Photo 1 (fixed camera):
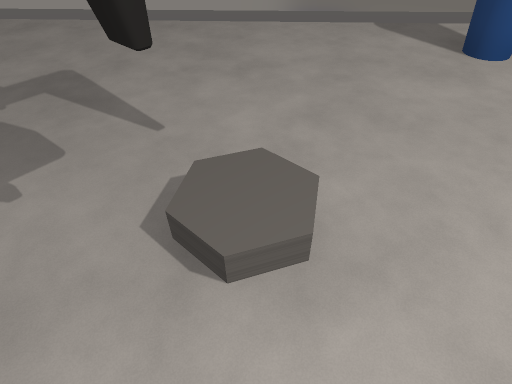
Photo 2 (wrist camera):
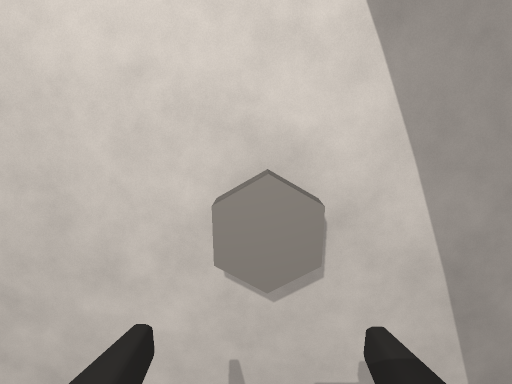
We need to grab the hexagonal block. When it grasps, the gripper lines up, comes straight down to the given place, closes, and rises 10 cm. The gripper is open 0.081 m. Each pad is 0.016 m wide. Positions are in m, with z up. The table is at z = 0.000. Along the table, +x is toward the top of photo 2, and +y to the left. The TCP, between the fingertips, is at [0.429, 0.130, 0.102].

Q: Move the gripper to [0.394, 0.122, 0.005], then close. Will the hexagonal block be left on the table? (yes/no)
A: yes

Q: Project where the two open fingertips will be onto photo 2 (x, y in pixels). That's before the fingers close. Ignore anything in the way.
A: [216, 283] and [323, 284]

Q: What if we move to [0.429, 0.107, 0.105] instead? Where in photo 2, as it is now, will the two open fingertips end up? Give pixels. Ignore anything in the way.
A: [212, 345] and [428, 347]

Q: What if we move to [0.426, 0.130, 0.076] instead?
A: [176, 304] and [344, 306]
